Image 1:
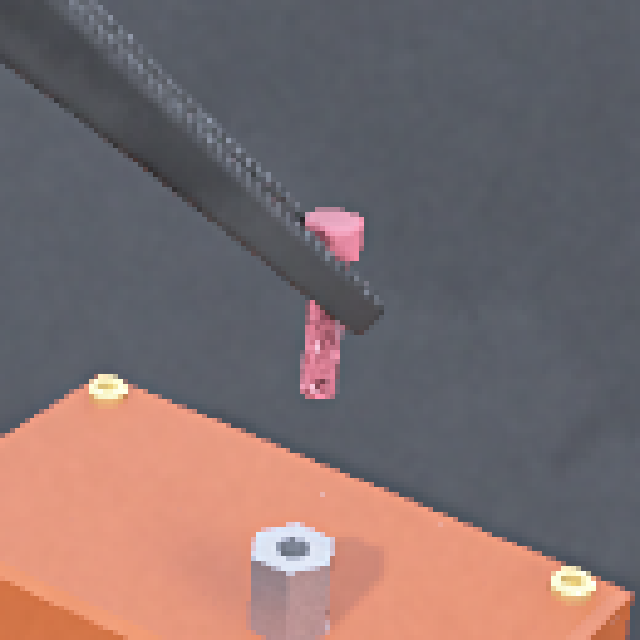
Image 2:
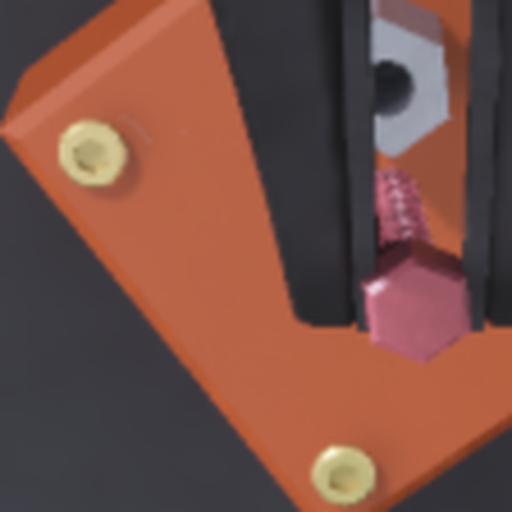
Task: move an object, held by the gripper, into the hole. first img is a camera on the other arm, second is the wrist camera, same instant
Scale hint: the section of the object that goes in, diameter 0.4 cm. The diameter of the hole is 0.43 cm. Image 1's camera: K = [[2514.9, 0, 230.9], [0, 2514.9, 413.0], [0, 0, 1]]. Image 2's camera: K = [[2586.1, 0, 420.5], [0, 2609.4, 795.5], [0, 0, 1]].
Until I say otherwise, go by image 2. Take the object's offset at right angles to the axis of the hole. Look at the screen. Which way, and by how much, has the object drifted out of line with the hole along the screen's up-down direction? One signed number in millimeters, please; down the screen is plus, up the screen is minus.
+2.0 mm
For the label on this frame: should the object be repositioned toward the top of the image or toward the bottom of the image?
Top
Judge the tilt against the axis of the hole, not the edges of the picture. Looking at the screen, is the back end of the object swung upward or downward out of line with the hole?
downward
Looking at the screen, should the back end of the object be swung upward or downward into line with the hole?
upward
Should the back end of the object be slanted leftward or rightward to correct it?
It should be slanted leftward.
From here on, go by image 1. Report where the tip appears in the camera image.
[318, 391]
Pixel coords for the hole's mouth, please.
[292, 548]
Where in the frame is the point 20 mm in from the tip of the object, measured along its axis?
[334, 224]
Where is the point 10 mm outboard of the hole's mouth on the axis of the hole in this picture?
[296, 475]
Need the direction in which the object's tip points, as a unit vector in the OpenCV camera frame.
[-0.07, 0.89, 0.45]
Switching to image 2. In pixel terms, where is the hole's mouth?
[386, 88]
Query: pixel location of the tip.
[390, 195]
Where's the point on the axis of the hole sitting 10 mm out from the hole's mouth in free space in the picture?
[388, 123]
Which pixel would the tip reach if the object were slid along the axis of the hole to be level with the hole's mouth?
[386, 115]
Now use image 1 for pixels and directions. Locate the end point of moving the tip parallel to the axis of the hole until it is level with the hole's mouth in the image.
[309, 545]
